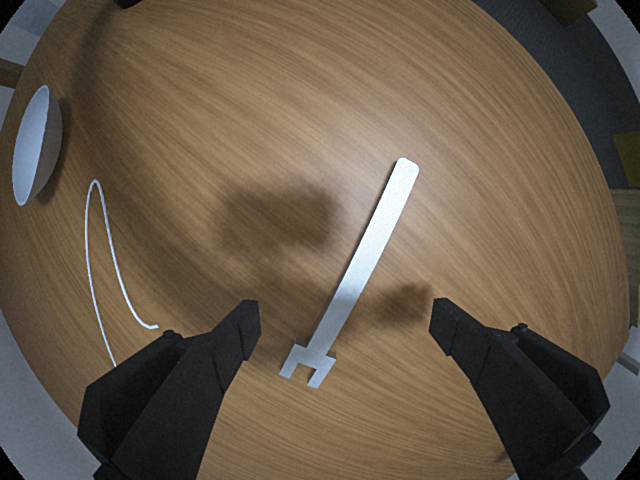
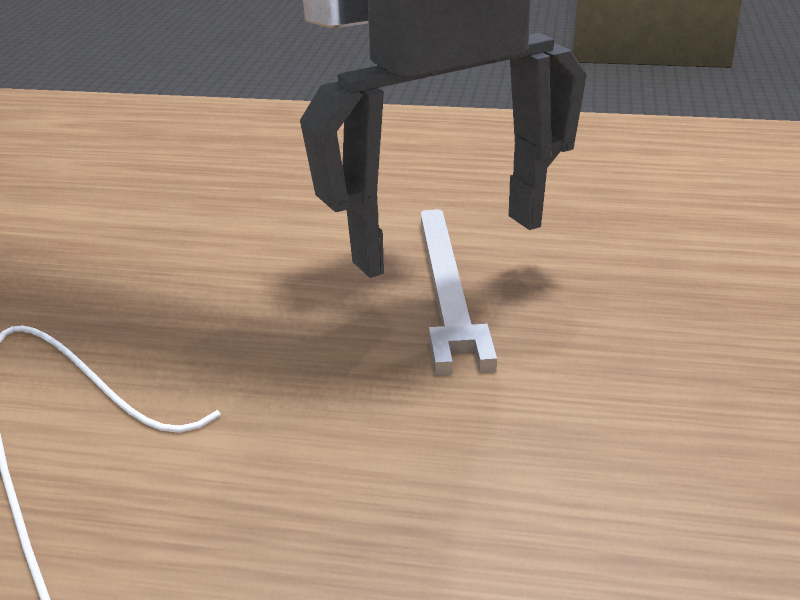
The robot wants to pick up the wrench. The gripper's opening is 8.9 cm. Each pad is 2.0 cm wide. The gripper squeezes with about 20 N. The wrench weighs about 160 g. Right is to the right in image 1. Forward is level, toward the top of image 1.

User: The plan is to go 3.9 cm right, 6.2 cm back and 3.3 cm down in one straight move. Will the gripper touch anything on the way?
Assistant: Yes
